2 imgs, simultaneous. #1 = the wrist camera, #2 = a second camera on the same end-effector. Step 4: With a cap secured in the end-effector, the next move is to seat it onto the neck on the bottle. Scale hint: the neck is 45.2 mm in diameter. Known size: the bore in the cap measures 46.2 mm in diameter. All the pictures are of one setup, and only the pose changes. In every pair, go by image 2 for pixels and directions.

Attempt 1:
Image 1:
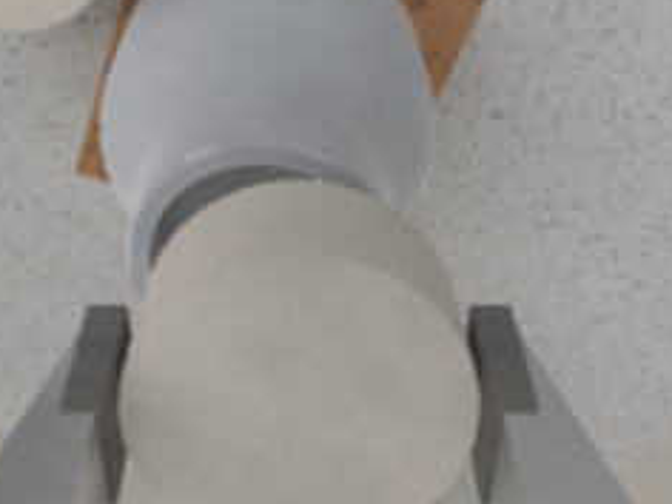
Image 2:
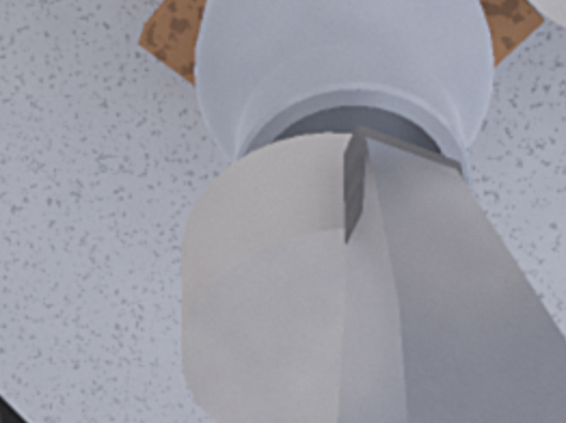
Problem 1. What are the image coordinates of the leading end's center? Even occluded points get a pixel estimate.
x=321, y=250

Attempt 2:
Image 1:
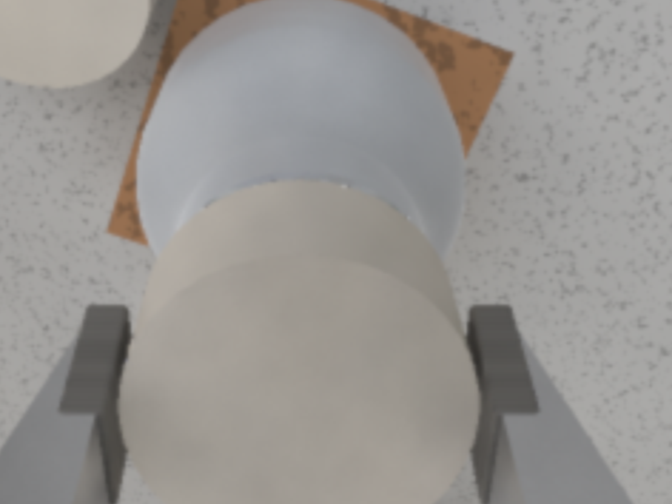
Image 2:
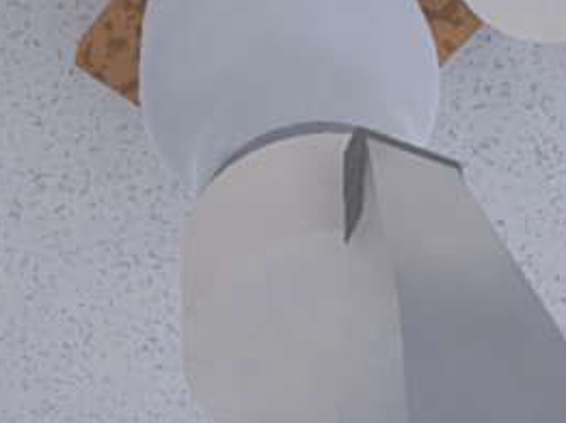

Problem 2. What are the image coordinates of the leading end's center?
x=321, y=250

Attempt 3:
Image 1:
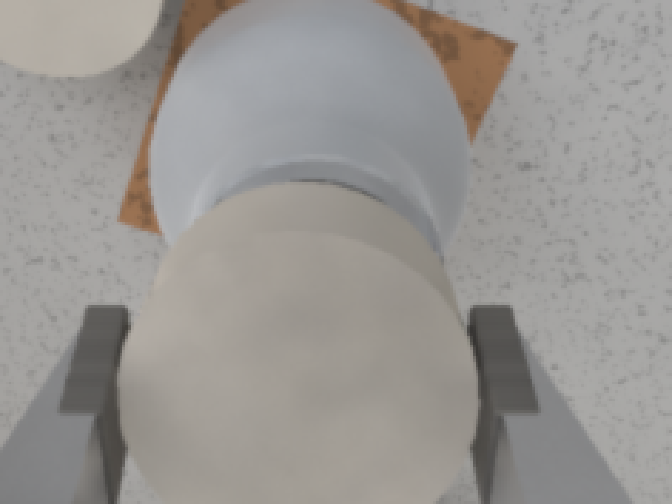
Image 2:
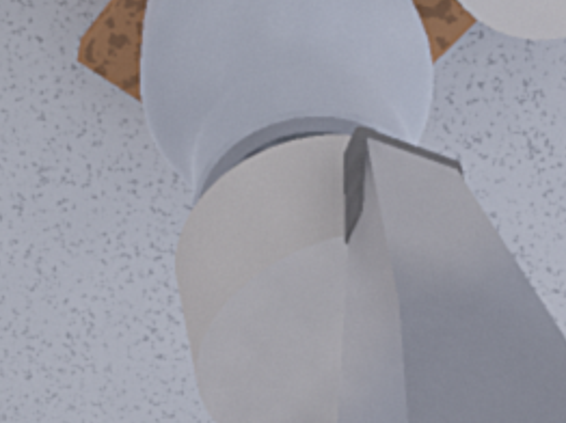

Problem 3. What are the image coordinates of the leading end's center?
x=313, y=251

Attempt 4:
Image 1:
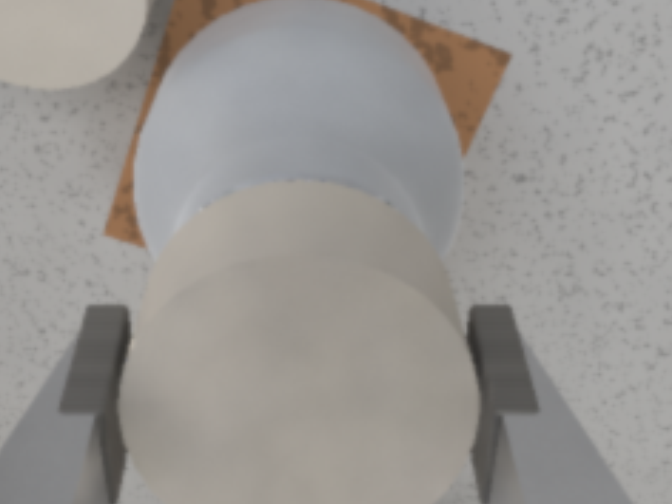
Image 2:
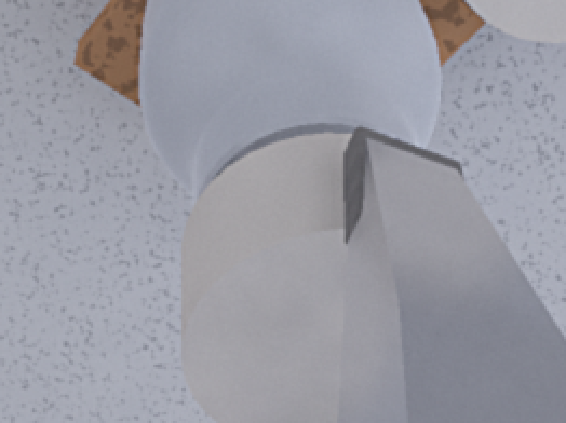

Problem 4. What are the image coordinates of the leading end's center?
x=321, y=250

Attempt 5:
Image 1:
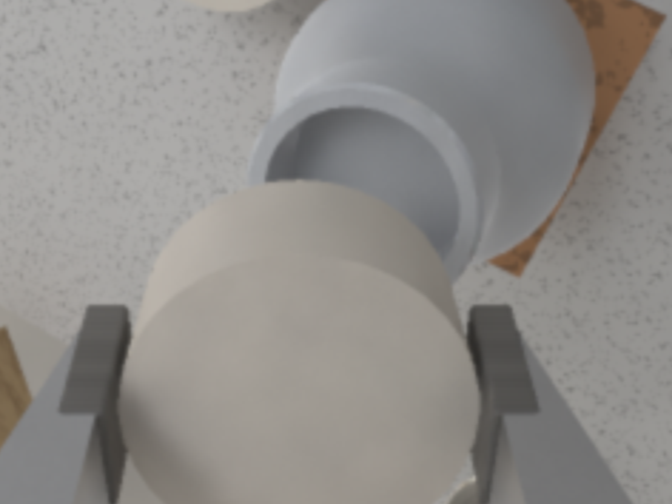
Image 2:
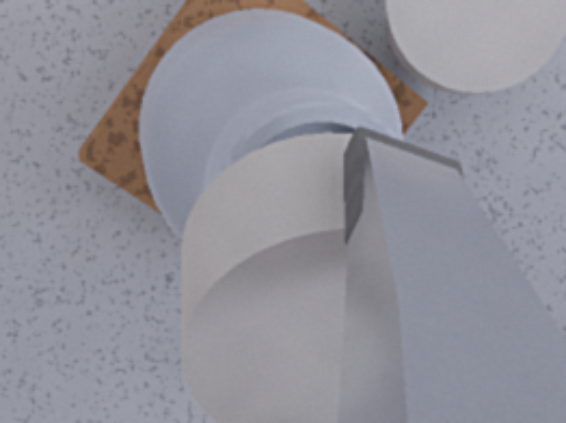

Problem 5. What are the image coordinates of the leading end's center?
x=321, y=250
